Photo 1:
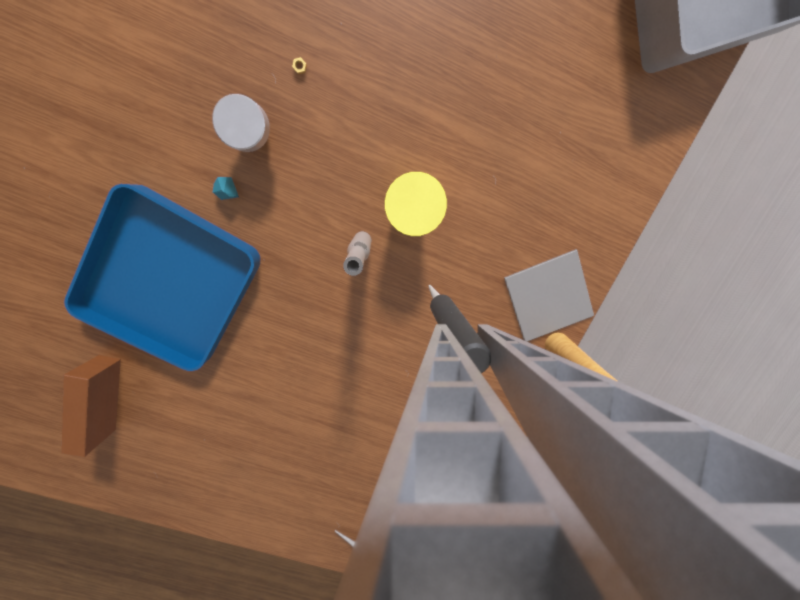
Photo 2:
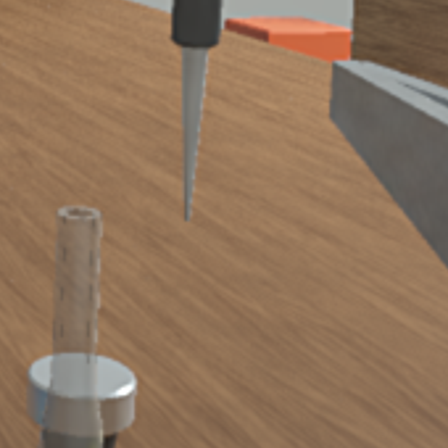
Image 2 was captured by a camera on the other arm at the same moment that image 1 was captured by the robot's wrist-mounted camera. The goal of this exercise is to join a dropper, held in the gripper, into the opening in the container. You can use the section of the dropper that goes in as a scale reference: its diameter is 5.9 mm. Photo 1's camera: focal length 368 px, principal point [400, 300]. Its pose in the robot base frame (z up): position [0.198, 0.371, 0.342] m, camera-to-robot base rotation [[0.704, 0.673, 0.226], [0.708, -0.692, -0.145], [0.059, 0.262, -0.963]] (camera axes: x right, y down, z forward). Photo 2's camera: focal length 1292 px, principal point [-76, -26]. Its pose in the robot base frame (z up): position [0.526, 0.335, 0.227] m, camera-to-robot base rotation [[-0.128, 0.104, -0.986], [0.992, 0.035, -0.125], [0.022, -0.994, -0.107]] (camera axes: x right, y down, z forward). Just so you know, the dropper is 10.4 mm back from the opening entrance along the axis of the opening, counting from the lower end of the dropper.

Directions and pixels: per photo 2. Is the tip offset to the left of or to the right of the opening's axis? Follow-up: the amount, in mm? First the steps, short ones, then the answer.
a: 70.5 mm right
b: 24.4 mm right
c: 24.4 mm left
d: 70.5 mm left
Tip at [186, 220], opening at [79, 212]
Gap along the axis ≈ 10.4 mm
Pushed straight in, it lands at [184, 267]
Its miss has a component of 107.2 px right
Scale that way ≈ 4.39 px/mm
Offset = 107.2 / 4.39 = 24.4 mm
So: b
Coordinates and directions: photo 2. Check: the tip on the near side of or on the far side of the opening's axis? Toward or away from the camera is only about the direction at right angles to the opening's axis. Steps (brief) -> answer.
Tip at [186, 220], opening at [79, 212]
Gap along the axis ≈ 10.4 mm
Pushed straight in, it lands at [184, 267]
Its miss has a component of 46.8 px to the near side
Scale that way ≈ 1.31 px/mm
Offset = 46.8 / 1.31 = 35.7 mm
So: near side
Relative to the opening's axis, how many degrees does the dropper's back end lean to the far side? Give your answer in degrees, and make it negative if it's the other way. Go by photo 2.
0
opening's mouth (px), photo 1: [353, 265]
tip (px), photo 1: [429, 286]
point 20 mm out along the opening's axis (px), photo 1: [350, 272]
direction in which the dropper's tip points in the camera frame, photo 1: [-0.06, -0.26, 0.96]
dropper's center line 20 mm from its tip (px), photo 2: [191, 129]
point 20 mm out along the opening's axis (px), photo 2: [82, 133]
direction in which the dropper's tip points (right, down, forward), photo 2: [-0.02, 0.99, 0.11]
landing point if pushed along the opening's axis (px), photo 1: [427, 281]
